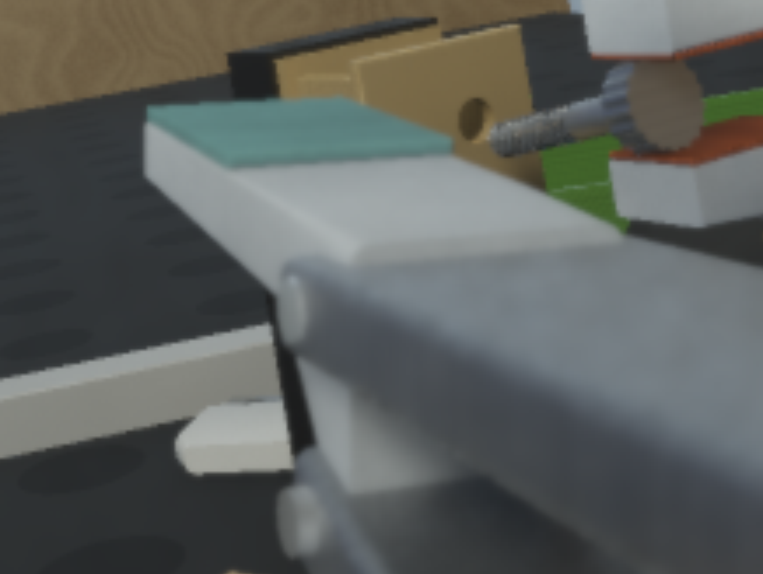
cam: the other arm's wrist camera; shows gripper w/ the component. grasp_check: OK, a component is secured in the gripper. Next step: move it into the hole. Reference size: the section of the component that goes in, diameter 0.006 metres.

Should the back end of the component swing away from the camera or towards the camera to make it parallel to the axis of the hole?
Away
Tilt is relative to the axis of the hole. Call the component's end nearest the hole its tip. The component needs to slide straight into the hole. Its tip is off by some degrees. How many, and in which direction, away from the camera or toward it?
2 degrees, away from the camera.
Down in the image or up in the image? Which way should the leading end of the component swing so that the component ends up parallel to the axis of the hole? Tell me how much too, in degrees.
Up, 11°
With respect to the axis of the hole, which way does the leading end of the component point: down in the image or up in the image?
Down
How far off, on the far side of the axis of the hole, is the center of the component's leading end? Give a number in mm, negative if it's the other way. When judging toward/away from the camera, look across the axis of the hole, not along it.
0.8
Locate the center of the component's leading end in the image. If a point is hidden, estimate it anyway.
(502, 140)
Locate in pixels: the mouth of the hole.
(476, 120)
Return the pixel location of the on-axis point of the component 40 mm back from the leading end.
(661, 101)
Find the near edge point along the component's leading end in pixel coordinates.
(487, 139)
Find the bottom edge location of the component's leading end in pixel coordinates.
(503, 158)
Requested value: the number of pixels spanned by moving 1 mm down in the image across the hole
6.0
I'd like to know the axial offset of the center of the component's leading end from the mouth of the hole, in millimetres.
6.6 mm
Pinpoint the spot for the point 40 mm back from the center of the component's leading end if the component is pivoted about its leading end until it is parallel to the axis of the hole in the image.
(669, 154)
